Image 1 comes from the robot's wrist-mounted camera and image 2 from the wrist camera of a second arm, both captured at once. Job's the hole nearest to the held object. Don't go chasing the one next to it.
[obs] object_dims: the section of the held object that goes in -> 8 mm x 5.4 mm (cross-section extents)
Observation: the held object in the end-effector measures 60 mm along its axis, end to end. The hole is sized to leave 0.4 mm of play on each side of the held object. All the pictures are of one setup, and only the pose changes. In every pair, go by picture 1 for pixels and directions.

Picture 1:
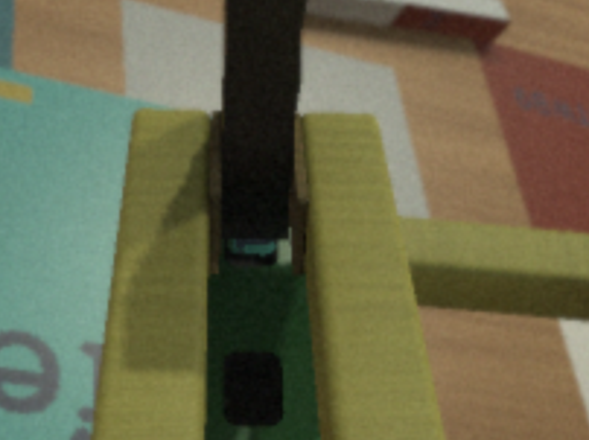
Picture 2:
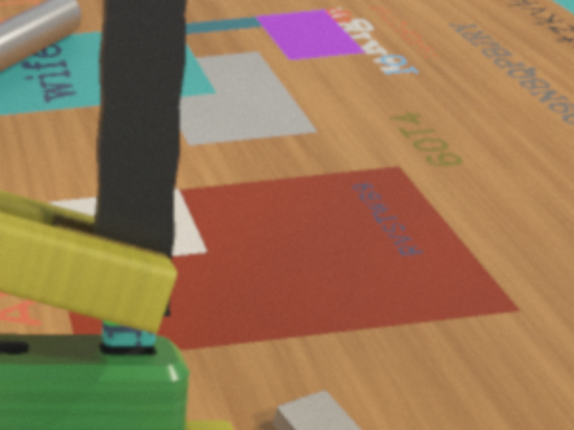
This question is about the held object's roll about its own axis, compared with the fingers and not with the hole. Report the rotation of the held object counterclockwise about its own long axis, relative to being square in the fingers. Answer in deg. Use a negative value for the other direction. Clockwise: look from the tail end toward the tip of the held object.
0
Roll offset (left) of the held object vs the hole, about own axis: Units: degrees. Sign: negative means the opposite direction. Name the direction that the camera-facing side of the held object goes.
0
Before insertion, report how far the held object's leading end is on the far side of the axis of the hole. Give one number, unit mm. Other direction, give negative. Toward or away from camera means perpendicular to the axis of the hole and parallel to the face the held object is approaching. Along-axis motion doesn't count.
0.0
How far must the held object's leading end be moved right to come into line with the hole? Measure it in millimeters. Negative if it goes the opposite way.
0.0
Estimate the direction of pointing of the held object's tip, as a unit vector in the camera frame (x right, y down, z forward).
[-0.01, 0.78, 0.62]

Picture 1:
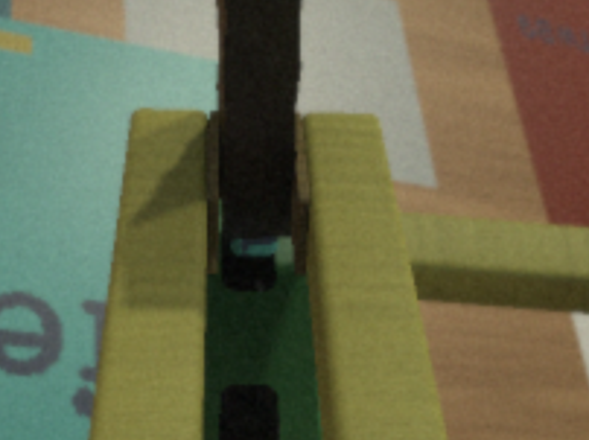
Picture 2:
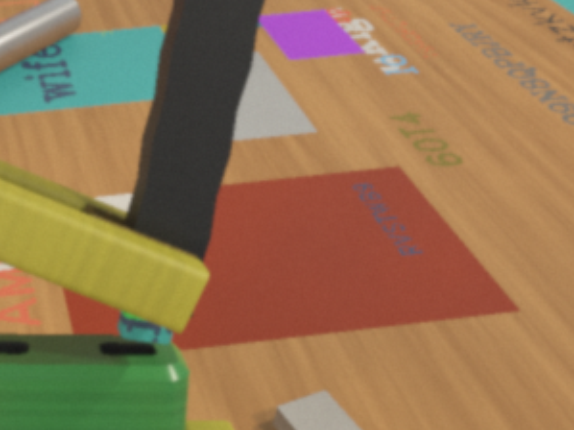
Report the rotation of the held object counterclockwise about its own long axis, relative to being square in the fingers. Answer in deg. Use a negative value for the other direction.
4
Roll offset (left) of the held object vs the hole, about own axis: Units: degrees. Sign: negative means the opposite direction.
-4
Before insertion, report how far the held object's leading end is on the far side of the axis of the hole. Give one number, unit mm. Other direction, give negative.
2.3
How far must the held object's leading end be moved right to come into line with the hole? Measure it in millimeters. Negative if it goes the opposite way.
-0.3
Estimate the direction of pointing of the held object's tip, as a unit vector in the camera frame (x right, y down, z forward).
[0.01, 0.81, 0.59]
